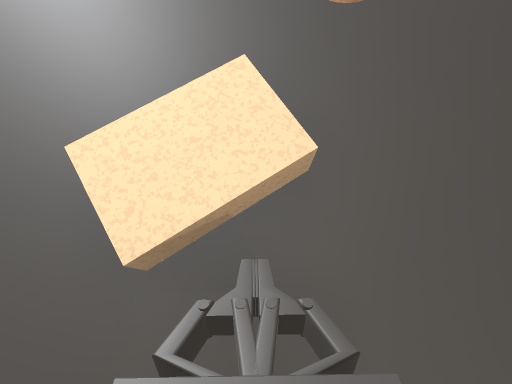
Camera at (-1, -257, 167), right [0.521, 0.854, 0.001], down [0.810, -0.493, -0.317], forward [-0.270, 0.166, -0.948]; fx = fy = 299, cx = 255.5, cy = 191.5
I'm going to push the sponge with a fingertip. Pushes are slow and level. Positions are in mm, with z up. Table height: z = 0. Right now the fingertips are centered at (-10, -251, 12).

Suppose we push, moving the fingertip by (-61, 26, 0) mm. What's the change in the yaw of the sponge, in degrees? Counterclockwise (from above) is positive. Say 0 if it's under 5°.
16

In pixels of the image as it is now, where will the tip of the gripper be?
(238, 151)

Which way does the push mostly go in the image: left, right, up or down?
up

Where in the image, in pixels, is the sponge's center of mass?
(196, 159)

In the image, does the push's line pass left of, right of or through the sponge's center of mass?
Right of it

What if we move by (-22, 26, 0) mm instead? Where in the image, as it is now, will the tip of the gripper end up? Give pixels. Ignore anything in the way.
(274, 207)
